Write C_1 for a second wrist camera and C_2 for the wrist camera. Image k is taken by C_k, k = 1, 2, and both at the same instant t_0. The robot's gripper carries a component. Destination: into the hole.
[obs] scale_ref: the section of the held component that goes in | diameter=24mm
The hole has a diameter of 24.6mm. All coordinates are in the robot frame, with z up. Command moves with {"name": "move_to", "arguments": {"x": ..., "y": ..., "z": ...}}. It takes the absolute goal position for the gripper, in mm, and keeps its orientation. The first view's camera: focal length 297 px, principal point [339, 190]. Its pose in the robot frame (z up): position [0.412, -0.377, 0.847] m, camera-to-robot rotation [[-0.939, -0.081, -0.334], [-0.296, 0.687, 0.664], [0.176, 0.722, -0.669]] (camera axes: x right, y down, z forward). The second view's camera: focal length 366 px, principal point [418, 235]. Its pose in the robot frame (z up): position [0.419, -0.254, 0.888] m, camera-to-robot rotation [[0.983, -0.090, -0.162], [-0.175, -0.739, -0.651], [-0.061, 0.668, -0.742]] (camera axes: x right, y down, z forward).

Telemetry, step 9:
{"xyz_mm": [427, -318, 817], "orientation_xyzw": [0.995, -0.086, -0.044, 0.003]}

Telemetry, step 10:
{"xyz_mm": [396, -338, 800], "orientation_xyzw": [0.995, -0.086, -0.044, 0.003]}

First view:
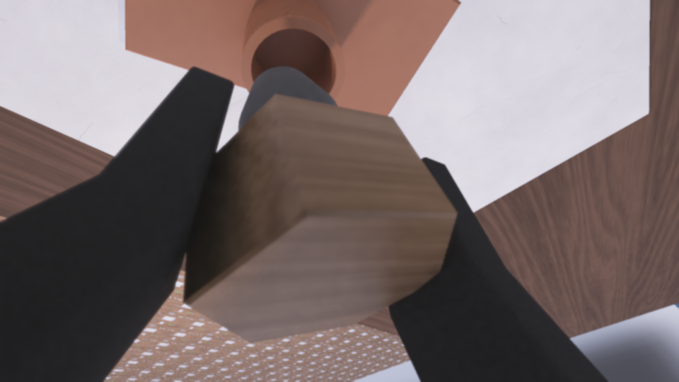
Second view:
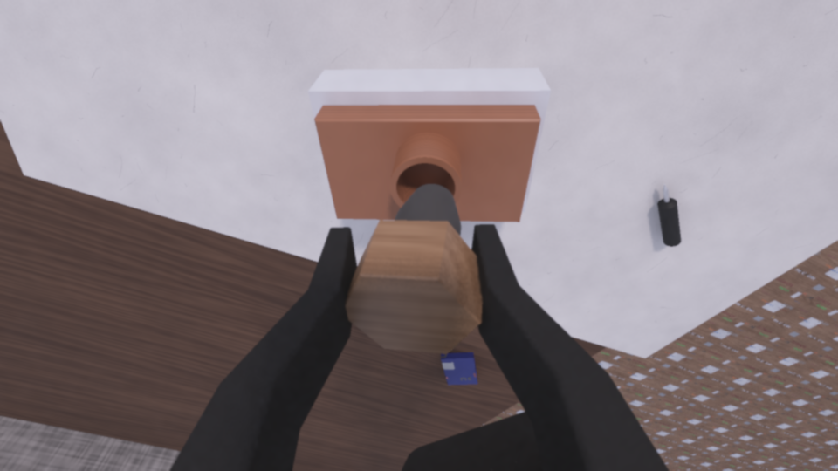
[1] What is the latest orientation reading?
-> [0.995, -0.086, -0.044, 0.003]

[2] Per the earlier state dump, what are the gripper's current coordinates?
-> [396, -338, 800]

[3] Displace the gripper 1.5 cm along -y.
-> {"name": "move_to", "arguments": {"x": 396, "y": -353, "z": 800}}

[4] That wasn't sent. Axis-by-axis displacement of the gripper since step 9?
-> [-31, -20, -17]
